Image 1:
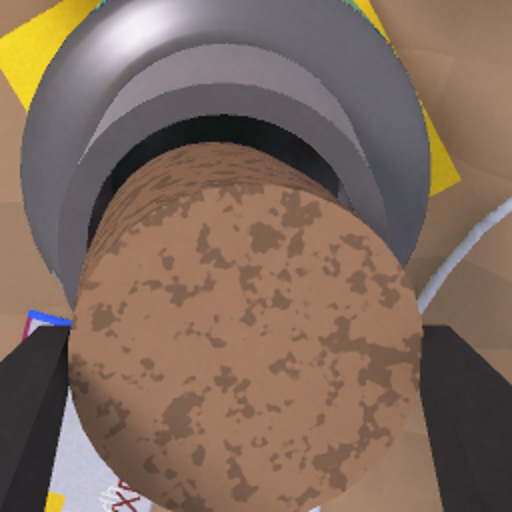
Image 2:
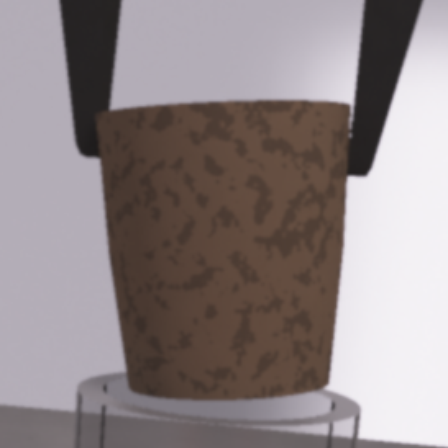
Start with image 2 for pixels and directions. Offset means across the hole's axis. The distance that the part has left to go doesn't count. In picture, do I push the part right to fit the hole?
No
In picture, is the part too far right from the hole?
Yes
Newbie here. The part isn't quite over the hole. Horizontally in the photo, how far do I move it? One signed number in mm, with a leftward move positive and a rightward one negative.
+1.1 mm
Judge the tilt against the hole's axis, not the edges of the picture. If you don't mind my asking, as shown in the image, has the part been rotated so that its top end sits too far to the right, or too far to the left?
Its top end sits 6° too far to the left.
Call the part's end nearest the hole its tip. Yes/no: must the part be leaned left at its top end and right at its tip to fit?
no
